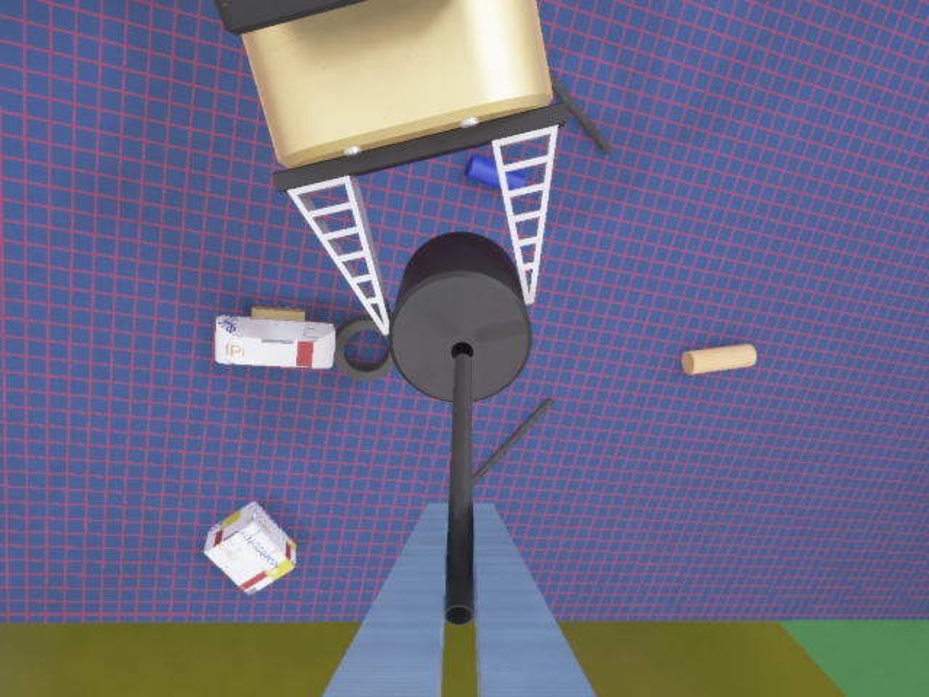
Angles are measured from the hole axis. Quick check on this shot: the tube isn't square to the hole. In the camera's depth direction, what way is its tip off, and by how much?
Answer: Toward the camera, 4°
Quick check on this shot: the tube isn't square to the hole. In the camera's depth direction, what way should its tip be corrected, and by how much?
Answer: Away from the camera, 4°
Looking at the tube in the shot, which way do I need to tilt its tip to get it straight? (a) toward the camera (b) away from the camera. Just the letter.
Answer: b
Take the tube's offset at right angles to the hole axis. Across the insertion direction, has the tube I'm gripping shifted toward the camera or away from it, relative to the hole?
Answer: It has shifted toward the camera.
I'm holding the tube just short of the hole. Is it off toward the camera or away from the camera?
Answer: It's off toward the camera.
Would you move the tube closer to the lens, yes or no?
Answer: No
